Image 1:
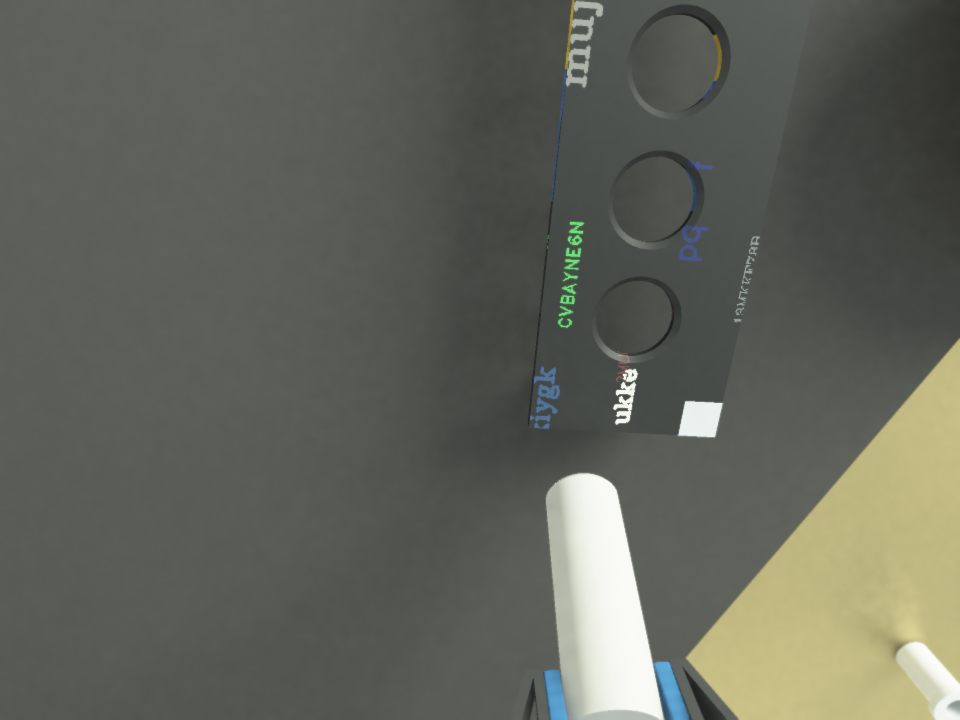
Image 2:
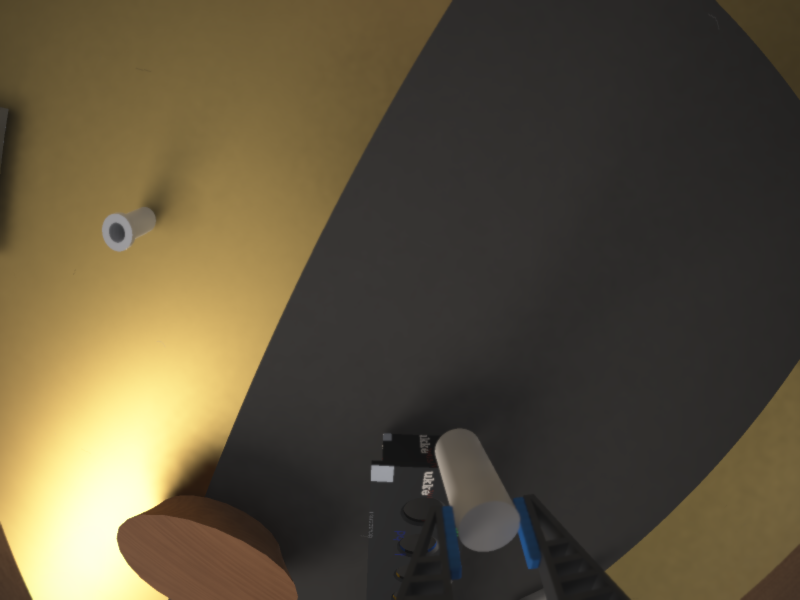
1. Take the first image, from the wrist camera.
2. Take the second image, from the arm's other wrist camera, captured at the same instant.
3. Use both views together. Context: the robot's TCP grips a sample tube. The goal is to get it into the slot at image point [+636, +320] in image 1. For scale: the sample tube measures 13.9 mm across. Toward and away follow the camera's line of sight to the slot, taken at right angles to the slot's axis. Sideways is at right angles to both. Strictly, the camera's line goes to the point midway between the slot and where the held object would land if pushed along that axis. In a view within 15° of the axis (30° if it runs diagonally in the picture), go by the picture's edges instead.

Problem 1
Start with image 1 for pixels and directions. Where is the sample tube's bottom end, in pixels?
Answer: [580, 495]
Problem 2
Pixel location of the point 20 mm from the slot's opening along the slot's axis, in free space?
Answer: [670, 359]
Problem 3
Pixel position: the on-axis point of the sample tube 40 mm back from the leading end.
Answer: [612, 709]
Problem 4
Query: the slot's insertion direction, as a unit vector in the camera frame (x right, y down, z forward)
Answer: [-0.02, -0.35, 0.94]
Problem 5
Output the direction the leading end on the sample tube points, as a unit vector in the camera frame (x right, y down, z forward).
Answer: [0.02, -0.60, 0.80]
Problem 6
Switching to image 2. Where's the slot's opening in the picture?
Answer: [423, 512]
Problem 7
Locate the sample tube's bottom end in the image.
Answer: [457, 448]
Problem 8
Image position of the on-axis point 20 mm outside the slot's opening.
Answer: [426, 556]
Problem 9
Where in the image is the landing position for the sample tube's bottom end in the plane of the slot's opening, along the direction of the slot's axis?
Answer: [455, 440]
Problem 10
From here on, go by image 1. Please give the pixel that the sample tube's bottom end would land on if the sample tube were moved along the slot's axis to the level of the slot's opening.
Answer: [577, 484]
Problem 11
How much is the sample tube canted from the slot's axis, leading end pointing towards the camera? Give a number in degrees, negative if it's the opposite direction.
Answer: +14
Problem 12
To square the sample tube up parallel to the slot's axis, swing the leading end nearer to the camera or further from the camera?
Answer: Further
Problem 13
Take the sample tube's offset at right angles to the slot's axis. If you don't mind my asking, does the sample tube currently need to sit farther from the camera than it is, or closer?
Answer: closer
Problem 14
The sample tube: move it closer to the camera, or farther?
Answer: Closer
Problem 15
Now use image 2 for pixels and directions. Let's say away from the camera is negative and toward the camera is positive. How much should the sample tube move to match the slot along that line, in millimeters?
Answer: -33.1 mm
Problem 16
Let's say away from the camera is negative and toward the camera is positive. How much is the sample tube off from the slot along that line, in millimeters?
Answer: +33.1 mm
